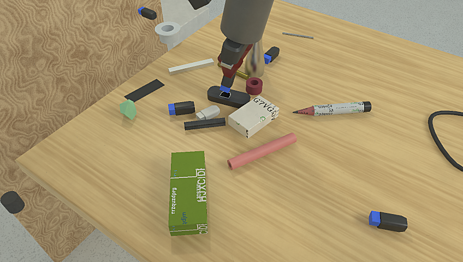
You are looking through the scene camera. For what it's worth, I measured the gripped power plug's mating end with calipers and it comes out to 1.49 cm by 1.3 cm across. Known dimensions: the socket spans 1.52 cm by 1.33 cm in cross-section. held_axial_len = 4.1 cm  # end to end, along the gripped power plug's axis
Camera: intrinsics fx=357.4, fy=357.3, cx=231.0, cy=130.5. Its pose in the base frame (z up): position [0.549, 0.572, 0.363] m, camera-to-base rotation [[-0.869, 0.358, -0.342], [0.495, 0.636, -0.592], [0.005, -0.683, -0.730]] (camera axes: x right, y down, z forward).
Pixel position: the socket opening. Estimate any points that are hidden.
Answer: x=225, y=94
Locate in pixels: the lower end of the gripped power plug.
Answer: x=224, y=90
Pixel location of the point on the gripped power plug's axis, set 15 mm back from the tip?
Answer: x=227, y=82
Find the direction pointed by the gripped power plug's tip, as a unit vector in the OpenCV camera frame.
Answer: [-0.28, 0.80, 0.53]
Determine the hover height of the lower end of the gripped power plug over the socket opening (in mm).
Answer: 12.4
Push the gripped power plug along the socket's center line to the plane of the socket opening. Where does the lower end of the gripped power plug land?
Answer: x=224, y=95
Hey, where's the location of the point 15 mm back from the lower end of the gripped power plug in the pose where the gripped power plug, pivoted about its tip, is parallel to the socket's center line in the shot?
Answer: x=224, y=82
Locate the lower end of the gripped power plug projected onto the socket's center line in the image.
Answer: x=225, y=88
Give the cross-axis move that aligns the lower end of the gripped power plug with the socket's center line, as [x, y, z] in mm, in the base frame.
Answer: [-2.6, -2.5, 0.0]
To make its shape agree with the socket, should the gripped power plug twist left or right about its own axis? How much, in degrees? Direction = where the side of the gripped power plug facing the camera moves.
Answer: Can't tell exactly from this view: somewhere between 29.0 degrees left and 11.0 degrees right. A closer look or another angle would help.
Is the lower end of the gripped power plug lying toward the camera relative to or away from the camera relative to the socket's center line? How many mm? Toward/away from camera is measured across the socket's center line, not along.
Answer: Hard to tell from this view: somewhere between 13.0 mm toward and 1.0 mm toward. I'd look again from closer, or from another side.
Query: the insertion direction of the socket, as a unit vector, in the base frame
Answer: [0.00, 0.00, -1.00]
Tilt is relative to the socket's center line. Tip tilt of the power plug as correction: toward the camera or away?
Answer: As correction, the tip should be tilted 13.4° away from the camera.
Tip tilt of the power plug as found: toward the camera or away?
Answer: As found, the tip is tilted 13.4° toward the camera.
